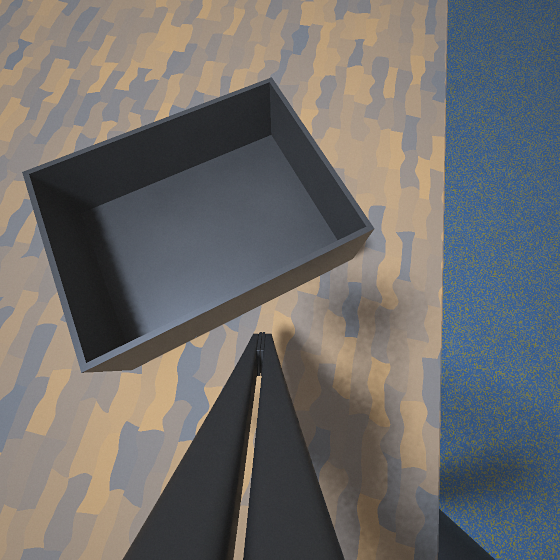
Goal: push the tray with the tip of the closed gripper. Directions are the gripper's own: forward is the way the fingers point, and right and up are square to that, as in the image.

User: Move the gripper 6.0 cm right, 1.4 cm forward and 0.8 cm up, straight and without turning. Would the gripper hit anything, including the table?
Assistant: No.

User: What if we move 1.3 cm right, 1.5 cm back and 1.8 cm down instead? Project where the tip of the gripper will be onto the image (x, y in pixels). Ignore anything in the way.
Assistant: [283, 385]

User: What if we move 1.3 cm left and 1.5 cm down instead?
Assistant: [241, 364]

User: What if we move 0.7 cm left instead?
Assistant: [250, 344]

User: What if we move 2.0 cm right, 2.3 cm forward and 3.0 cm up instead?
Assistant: [295, 285]
